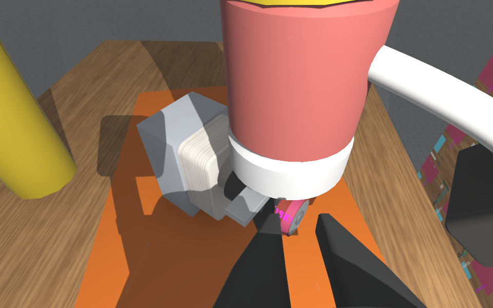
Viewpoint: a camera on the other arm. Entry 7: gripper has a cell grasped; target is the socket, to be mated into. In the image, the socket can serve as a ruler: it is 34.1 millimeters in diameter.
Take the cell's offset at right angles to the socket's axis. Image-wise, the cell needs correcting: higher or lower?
Higher
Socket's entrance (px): x=231, y=169
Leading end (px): x=236, y=180
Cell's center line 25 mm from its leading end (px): x=260, y=194
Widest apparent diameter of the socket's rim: 40 px
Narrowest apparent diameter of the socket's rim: 18 px
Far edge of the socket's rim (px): x=238, y=174
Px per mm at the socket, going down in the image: 1.2
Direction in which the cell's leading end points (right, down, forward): [-0.80, -0.41, 0.44]
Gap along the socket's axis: 8 mm
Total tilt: 0°
